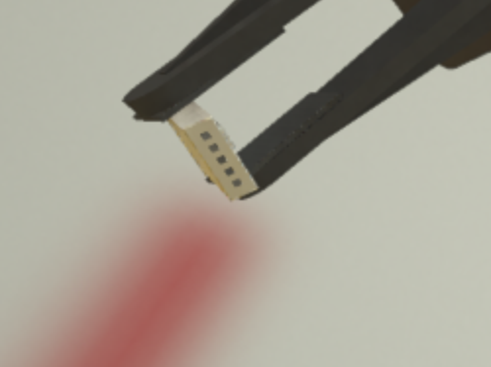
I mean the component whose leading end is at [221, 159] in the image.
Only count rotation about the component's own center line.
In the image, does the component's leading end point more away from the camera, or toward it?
toward
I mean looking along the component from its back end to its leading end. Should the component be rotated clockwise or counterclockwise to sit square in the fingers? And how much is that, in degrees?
clockwise, 13°
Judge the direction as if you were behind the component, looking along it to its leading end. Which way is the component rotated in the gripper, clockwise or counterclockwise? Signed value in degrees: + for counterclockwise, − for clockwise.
+13
